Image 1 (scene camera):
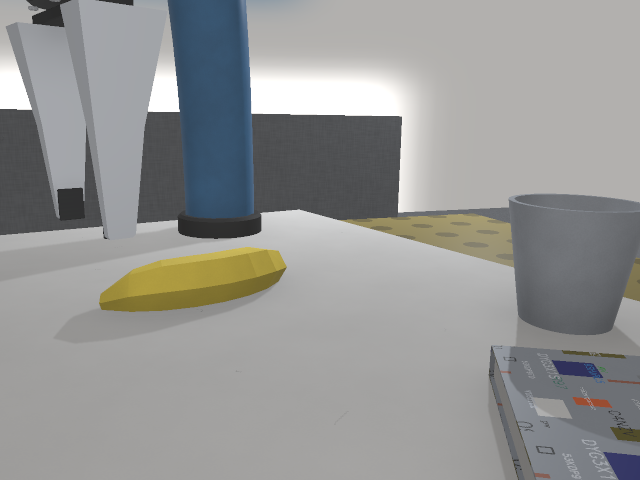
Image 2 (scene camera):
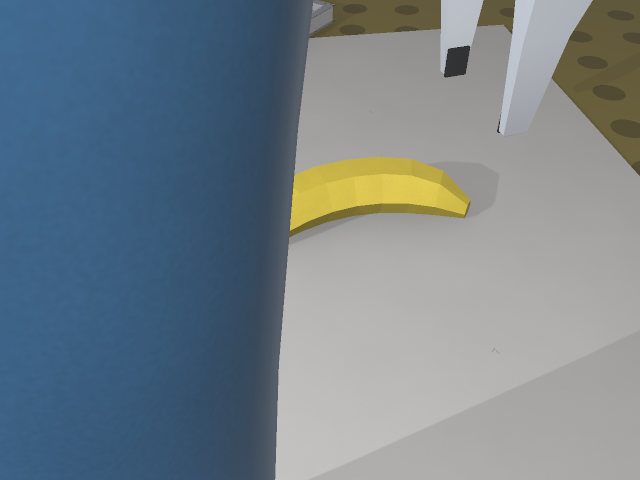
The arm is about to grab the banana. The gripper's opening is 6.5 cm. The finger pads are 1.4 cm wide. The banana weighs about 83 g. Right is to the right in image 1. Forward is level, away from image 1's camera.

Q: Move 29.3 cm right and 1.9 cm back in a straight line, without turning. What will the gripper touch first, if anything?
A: The cup
